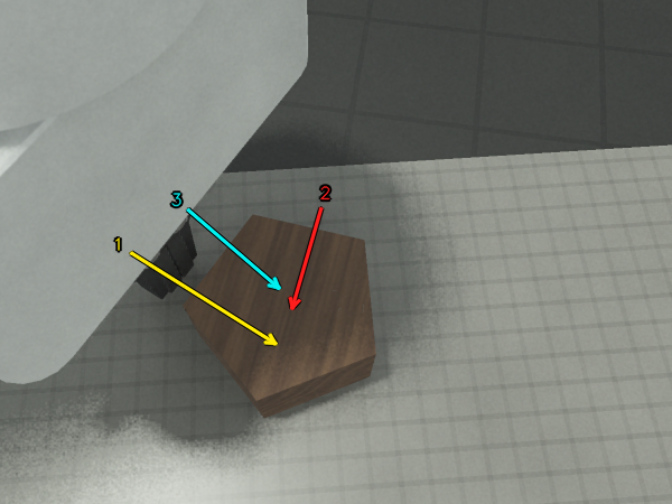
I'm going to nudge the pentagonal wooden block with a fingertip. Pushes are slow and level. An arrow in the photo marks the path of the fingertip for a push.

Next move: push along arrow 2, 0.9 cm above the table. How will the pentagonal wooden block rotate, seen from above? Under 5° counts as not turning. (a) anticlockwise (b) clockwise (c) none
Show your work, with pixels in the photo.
The push goes from (321, 208) to (292, 307).
In the photo, it goes mostly down.
The center of mass is at (288, 314). Projected to the push's height, it's at (289, 318).
The push's line passes through the center of mass.
Pushing down, through the center of mass, slides it with almost no turn.
Answer: c
